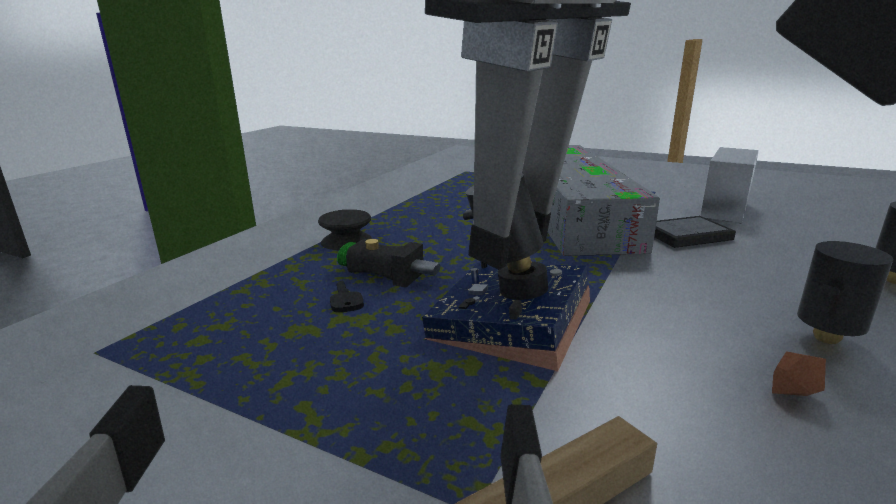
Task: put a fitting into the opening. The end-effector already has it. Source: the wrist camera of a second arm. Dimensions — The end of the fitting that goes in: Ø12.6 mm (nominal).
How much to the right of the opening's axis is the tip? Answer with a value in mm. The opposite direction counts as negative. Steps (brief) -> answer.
Tip at (520, 268), opening at (521, 269)
Gap along the axis ≈ 2.1 mm
Pushed straight in, it lands at (521, 272)
Its miss has a component of 1.0 px to the left
Scale that way ≈ 1.9 px/mm
Offset = 1.0 / 1.9 = 0.5 mm
Answer: -0.5
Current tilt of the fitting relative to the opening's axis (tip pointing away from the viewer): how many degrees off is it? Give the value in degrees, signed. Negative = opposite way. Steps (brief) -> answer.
If it were straight, the fitting would be seen about 69° from end-on
It's seen about 68° from end-on
Its tail end leans 69 - 68 = 1° toward the viewer, so its tip points away from the viewer
Answer: 1
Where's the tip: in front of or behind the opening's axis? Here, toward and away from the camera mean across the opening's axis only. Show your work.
Tip at (520, 268), opening at (521, 269)
Gap along the axis ≈ 2.1 mm
Pushed straight in, it lands at (521, 272)
Its miss has a component of 2.1 px toward the viewer
Scale that way ≈ 0.69 px/mm
Offset = 2.1 / 0.69 = 3.0 mm
Answer: In front
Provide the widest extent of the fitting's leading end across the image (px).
20 px
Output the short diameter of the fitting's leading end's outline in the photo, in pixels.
7 px
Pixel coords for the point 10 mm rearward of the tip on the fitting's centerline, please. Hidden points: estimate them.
(515, 251)
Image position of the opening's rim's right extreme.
(534, 268)
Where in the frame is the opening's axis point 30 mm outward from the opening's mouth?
(516, 215)
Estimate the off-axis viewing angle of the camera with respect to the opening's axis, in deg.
69 deg
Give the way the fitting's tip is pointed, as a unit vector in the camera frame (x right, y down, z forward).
[0.32, 0.89, 0.31]
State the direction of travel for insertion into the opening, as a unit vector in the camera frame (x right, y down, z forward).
[0.14, 0.94, 0.32]
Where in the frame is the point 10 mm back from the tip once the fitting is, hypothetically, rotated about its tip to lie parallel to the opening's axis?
(518, 250)
